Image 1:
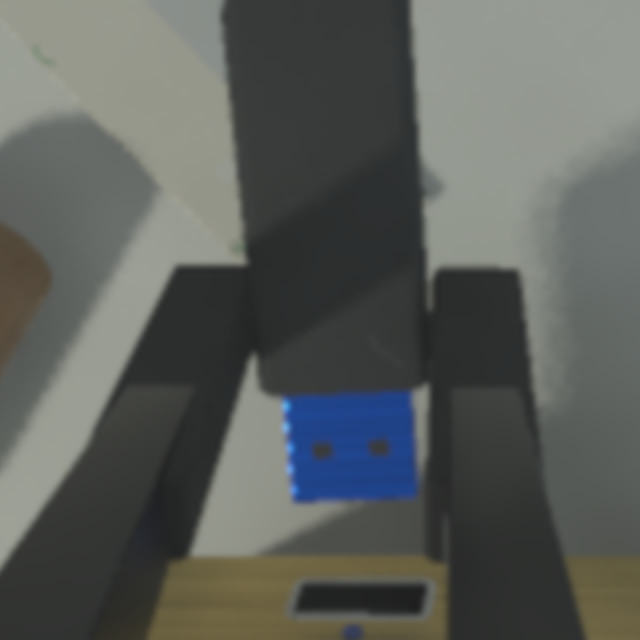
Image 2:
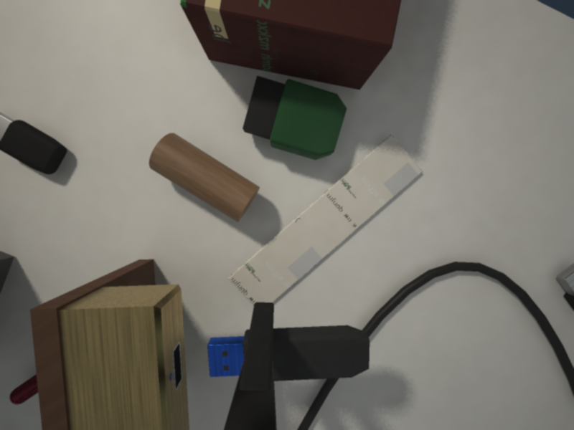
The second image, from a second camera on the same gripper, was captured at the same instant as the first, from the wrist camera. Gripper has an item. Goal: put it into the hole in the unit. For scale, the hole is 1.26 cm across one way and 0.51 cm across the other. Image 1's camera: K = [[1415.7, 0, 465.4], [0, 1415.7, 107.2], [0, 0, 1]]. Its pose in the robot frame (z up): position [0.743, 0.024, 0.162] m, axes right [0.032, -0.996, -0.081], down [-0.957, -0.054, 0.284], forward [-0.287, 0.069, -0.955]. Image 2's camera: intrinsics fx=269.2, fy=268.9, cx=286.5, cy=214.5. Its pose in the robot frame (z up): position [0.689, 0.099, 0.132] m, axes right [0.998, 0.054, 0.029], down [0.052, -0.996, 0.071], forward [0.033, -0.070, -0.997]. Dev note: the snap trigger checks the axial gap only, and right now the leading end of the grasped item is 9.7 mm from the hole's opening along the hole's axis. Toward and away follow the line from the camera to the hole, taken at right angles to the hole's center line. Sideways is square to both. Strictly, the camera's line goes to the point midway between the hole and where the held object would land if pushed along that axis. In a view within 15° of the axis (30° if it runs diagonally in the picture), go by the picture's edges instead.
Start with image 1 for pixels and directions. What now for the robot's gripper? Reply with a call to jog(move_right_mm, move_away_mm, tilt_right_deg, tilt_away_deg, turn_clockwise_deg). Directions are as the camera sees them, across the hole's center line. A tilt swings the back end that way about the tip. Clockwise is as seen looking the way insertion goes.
jog(-0.4, -3.5, 0, 0, 5)
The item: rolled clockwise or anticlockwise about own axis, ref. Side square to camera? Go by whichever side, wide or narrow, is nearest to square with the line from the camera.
clockwise
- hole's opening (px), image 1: (361, 598)
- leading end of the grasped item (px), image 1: (356, 489)
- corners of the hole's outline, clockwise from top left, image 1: (301, 582), (429, 583), (423, 615), (291, 614)
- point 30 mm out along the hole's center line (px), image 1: (337, 311)
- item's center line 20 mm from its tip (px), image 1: (341, 298)
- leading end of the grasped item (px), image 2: (210, 357)
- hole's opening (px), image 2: (177, 365)
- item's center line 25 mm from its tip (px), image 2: (283, 353)
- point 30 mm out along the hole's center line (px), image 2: (269, 361)
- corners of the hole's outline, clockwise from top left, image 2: (179, 342), (181, 378), (175, 389), (173, 351)
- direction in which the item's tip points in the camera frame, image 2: [-1.00, 0.03, -0.03]
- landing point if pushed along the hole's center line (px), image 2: (181, 358)
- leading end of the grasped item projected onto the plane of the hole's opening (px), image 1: (364, 576)
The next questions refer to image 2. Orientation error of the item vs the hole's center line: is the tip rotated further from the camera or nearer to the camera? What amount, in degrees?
0°
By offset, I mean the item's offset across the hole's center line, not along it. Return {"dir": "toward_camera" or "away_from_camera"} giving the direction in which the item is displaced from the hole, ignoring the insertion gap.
{"dir": "away_from_camera"}
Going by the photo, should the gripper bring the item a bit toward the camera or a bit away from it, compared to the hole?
A bit toward the camera, 2.9 mm.
